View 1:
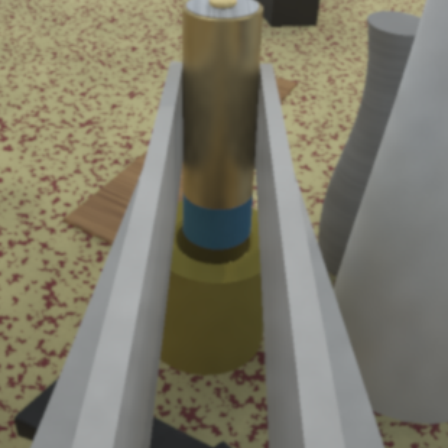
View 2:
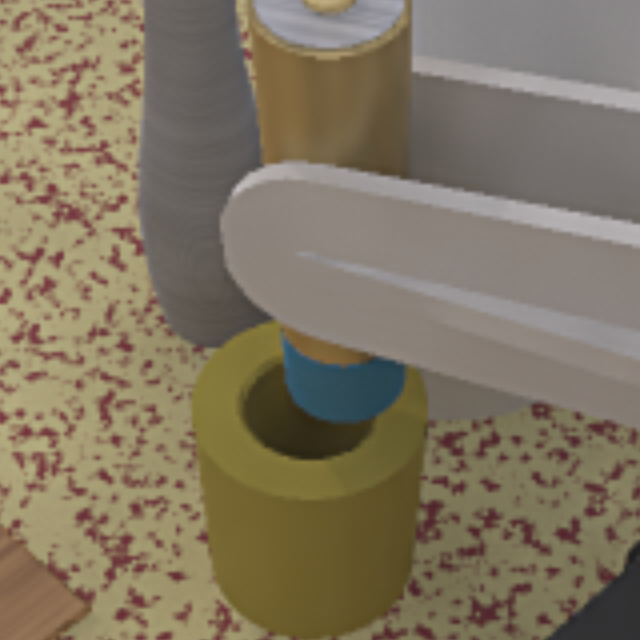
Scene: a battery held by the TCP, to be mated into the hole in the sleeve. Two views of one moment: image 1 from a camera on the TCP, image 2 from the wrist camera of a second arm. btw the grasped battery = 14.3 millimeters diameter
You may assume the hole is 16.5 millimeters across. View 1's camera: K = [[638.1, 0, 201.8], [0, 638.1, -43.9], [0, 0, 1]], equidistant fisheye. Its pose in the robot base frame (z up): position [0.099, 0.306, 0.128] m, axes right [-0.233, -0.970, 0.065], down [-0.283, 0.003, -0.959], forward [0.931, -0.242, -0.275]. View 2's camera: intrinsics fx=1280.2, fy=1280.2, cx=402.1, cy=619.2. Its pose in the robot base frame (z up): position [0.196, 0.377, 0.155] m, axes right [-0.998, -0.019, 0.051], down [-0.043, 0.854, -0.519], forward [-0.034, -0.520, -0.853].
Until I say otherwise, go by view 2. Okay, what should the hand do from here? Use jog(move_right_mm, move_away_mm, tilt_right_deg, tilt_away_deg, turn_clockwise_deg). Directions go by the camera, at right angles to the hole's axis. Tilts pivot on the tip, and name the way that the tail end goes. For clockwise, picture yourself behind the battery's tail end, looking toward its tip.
jog(-4.3, 1.1, 2, 3, 0)
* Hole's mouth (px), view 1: (213, 237)
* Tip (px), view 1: (216, 229)
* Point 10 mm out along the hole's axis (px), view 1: (216, 202)
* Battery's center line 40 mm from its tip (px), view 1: (221, 56)
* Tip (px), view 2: (346, 376)
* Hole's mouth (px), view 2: (310, 403)
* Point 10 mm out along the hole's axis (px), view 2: (309, 347)
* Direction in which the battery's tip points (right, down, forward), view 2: [-0.01, 0.48, 0.88]
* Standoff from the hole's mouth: 6.2 mm
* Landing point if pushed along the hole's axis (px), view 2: (345, 410)
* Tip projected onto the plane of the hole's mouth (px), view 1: (214, 250)
